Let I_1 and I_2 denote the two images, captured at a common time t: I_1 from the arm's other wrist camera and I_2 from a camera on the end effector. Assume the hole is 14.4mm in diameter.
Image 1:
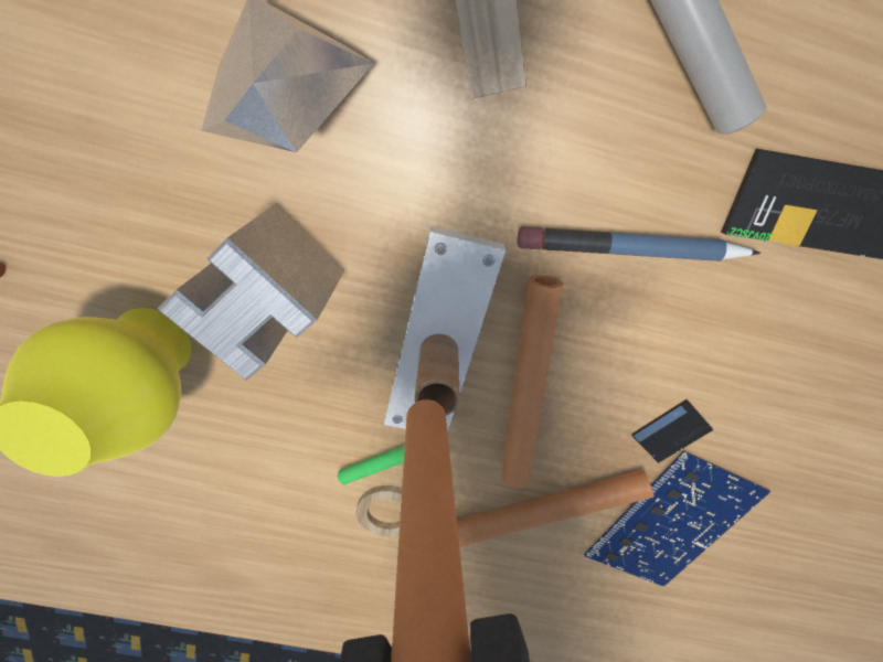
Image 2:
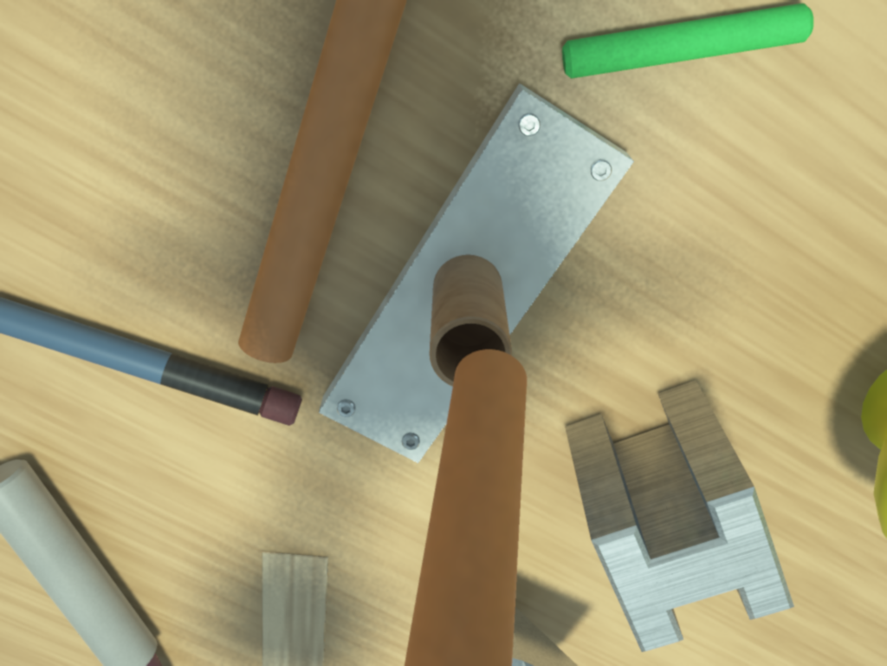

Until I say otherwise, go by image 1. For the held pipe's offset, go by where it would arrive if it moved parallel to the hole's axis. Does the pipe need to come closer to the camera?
Yes.

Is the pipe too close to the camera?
No.

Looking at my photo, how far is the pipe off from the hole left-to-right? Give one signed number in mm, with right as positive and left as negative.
-3.6 mm

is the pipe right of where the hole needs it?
no

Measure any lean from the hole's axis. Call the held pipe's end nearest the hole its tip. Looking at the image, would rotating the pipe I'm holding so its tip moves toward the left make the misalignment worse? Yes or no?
Yes

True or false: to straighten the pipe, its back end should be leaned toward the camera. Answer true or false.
false

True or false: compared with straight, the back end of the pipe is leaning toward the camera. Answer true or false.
true
